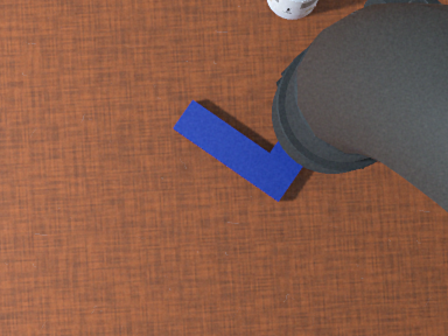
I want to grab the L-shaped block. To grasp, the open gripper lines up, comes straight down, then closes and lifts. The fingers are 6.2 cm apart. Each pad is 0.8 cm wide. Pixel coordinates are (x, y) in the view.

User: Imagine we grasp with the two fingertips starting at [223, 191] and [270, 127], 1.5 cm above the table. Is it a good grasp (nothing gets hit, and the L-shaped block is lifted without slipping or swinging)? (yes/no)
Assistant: no
